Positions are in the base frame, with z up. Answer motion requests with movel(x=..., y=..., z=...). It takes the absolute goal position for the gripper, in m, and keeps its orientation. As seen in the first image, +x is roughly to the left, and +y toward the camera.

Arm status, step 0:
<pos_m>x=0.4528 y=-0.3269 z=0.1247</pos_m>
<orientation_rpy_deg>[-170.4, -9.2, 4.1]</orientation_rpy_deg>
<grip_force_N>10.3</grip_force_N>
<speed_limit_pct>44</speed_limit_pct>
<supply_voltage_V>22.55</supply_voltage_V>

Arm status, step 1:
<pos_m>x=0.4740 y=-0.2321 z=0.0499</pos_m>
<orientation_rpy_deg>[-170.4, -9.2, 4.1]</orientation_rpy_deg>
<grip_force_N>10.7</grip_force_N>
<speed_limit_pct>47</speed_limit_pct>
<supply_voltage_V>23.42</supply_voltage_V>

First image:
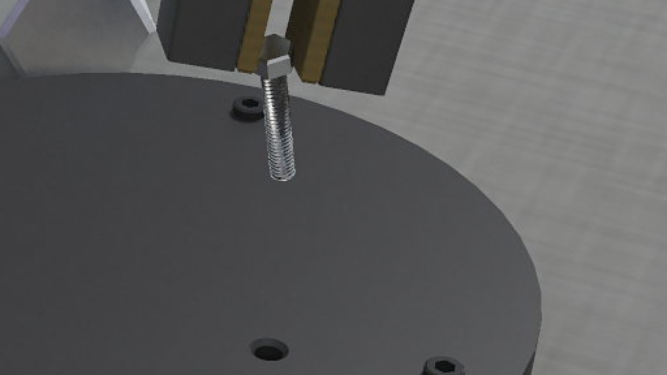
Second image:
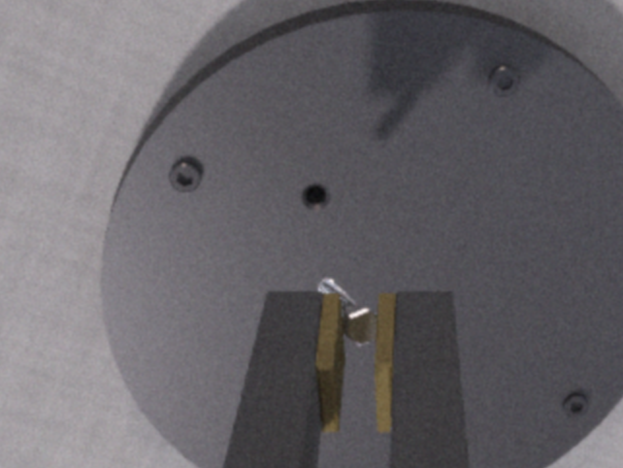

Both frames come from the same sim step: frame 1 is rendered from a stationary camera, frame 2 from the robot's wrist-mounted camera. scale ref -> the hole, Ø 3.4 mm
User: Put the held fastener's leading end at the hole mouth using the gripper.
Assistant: movel(x=0.4738, y=-0.2274, z=0.0280)
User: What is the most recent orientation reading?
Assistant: [-170.4, -9.2, 4.1]
